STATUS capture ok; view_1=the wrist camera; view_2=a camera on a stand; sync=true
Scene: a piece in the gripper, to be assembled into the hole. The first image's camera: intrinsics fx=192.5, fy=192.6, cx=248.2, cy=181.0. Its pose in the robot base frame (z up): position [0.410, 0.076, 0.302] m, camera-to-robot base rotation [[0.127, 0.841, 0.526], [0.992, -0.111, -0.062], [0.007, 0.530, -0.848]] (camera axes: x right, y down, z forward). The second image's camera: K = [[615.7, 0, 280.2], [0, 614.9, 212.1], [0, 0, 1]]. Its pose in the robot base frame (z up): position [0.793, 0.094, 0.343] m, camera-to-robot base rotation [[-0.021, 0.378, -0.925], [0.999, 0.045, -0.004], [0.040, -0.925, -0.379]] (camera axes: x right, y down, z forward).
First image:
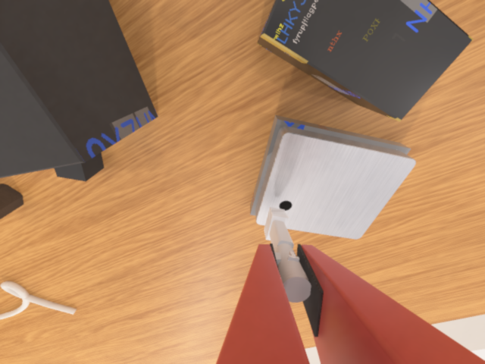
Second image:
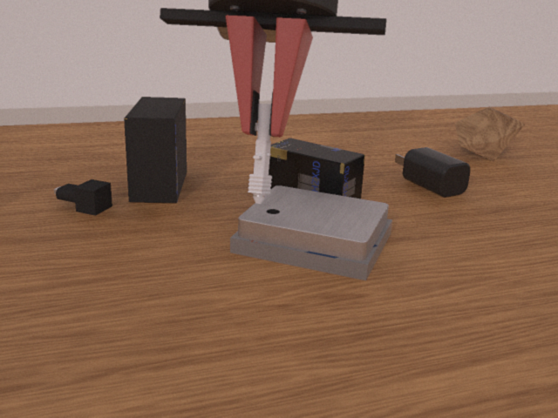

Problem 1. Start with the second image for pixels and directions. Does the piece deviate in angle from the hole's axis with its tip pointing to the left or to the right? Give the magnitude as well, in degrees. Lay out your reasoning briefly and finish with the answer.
Tip at (258, 203)
50 mm back along its center line: (266, 110)
If it were straight, that would be at (261, 112)
The difference has a component of 4.8 px to the right
At about 1.92 px/mm, that's 4.8 / 1.92 = 2.5 mm
Its rear end leans asin(2.5 / 50) = 3° that way, so its tip points to the left
So: left, 3°

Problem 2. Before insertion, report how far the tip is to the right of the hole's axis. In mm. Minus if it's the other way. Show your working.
Tip at (258, 203), hole at (273, 211)
Gap along the axis ≈ 5.2 mm
Pushed straight in, it lands at (258, 212)
Its miss has a component of 14.8 px to the left
Scale that way ≈ 1.84 px/mm
Offset = 14.8 / 1.84 = 8.0 mm
So: -8.0

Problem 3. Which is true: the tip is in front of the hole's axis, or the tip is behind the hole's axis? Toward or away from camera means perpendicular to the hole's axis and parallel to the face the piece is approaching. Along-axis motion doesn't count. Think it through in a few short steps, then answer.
The second image: tip at (258, 203), hole at (273, 211)
The first image: tip at (272, 216), hole at (285, 205)
Let g be the gap along the axis, d the offset away from the second image's camera, and s the offset to the right in the second image
s ≈ -8.0 mm
In the second image it looks 4.1 mm out along the axis: 0.93 g + 0.38 d = 4.1
In the first image it looks 3.9 mm out along the axis: 0.65 g - 0.75 d + 0.11 s = 3.9
Solving: g = 5.2 mm, d = -1.9 mm
So: in front

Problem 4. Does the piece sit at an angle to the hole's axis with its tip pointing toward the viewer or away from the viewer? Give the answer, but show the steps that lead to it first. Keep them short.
If it were straight, the piece would be seen about 69° from end-on
It's seen about 87° from end-on
Its rear end leans 87 - 69 = 18° away from the viewer, so its tip points toward the viewer
So: toward

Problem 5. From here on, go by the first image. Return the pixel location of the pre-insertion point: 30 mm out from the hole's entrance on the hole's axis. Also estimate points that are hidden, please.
(297, 249)

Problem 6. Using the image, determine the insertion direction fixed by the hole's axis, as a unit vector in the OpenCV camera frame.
[-0.01, -0.53, 0.85]

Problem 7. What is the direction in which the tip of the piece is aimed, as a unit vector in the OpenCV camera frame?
[-0.01, -0.22, 0.97]

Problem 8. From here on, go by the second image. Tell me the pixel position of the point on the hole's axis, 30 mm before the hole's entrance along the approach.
(275, 158)

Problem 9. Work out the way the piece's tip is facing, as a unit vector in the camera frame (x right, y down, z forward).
[-0.08, 0.99, 0.06]

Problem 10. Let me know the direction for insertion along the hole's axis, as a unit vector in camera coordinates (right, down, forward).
[-0.04, 0.92, 0.38]

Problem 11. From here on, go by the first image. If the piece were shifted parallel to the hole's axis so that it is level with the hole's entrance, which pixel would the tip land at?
(271, 210)

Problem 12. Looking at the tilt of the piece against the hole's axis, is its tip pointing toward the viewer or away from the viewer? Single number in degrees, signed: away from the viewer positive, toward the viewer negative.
18

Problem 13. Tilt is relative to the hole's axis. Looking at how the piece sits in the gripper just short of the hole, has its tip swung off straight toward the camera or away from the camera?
Its tip has swung 18° away from the camera.

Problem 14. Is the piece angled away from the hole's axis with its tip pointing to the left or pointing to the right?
left

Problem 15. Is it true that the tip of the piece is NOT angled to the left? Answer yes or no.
no
